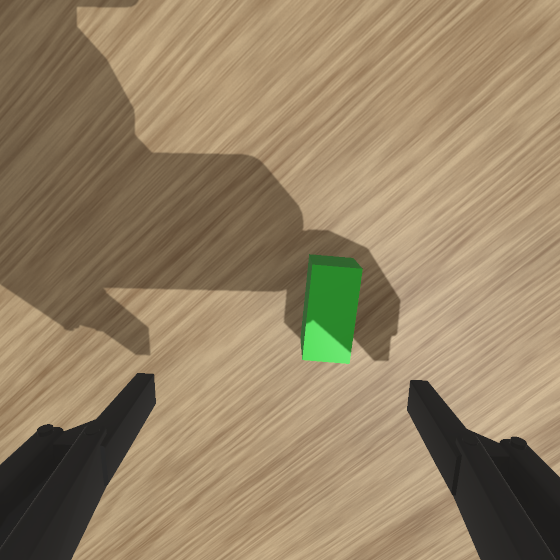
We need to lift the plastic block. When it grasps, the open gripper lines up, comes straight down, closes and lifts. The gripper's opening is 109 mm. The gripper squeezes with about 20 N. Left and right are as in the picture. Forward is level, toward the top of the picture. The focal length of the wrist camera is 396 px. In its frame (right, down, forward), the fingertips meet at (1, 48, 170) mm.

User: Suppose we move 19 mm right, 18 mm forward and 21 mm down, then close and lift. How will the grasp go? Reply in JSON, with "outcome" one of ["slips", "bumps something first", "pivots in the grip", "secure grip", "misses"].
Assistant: {"outcome": "secure grip"}

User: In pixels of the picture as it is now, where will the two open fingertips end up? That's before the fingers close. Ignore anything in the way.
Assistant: (206, 331) and (438, 337)

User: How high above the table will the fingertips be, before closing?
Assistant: 7 mm
